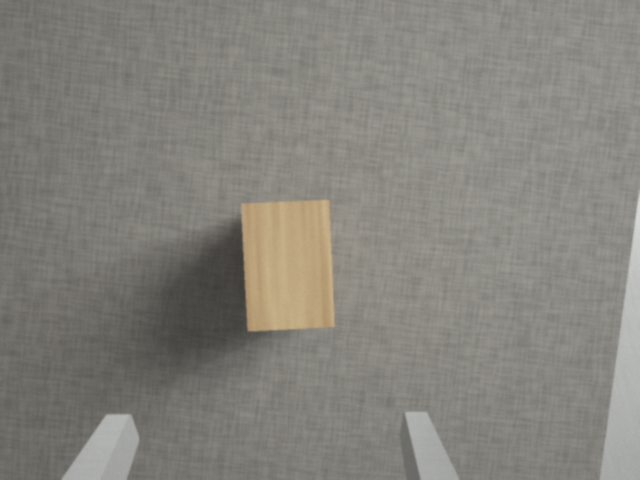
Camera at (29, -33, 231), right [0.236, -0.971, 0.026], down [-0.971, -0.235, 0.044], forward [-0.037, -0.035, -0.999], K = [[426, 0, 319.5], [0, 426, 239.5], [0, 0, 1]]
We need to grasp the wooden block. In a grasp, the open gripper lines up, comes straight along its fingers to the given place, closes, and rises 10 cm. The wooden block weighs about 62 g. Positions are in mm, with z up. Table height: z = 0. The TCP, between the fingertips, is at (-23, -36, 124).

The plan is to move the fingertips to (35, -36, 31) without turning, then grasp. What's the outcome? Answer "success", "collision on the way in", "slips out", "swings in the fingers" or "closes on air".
success
